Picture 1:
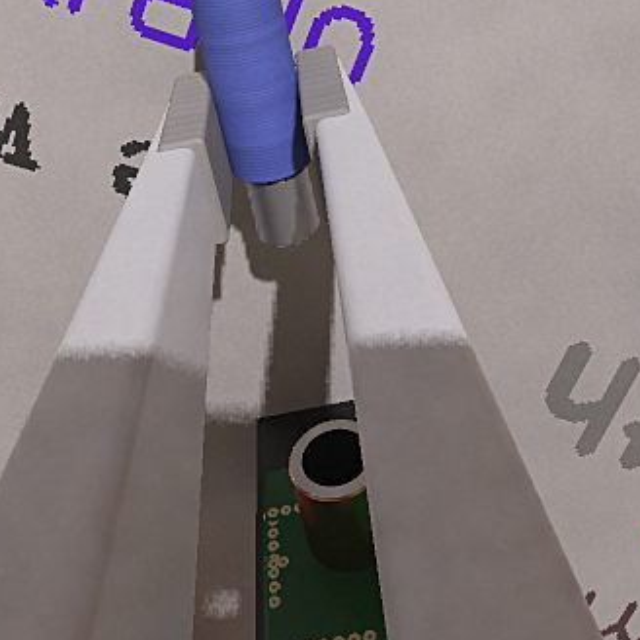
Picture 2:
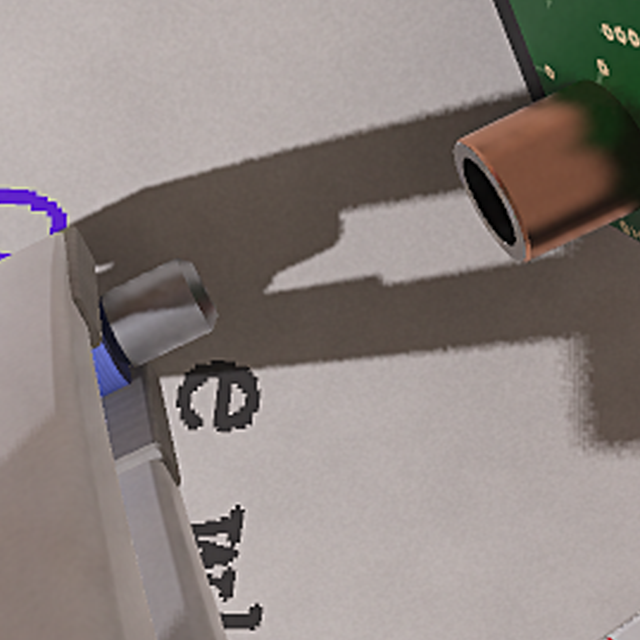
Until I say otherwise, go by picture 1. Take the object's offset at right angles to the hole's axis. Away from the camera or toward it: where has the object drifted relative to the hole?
Away from it

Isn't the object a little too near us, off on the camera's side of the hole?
No
